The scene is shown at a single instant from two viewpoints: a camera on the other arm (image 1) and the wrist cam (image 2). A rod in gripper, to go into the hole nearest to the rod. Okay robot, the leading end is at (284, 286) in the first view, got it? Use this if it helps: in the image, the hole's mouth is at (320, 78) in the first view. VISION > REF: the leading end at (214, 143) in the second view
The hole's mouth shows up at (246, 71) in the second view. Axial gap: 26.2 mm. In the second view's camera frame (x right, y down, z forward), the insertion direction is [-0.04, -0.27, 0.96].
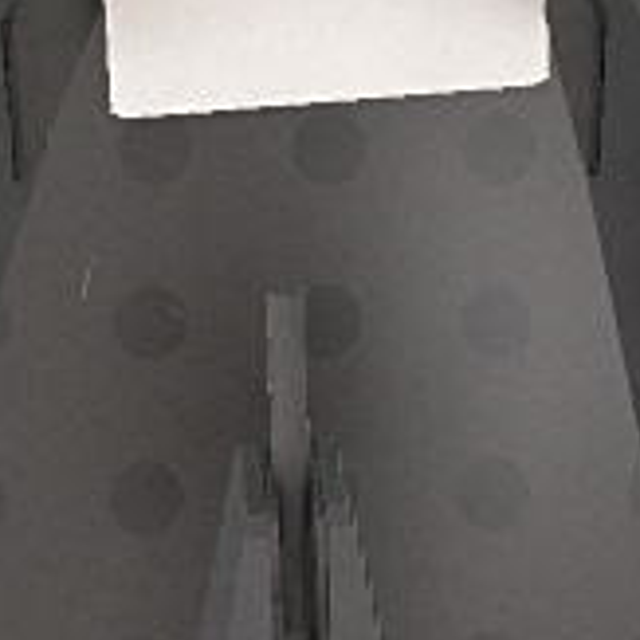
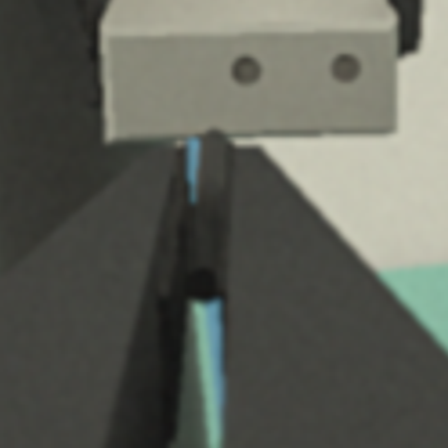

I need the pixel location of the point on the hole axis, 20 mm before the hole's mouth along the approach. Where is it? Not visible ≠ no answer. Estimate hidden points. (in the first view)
(324, 244)

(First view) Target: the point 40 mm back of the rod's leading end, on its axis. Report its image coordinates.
(294, 585)

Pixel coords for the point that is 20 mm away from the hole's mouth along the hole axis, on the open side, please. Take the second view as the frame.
(246, 110)

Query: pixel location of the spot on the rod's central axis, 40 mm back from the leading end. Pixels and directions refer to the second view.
(205, 266)

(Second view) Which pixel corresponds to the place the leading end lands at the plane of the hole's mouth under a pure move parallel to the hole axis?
(218, 87)

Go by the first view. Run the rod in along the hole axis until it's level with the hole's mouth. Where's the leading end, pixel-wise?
(278, 72)

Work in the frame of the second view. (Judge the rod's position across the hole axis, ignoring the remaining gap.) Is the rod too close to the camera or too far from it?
Too far

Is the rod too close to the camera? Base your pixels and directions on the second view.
No.

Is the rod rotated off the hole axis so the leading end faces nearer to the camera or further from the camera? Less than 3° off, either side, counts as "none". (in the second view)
none

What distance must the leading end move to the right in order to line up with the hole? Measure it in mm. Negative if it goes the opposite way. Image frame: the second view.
4.2

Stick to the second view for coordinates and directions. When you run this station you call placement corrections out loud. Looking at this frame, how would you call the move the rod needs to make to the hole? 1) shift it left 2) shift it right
2

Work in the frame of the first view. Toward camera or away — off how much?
2.2 mm away from the camera.
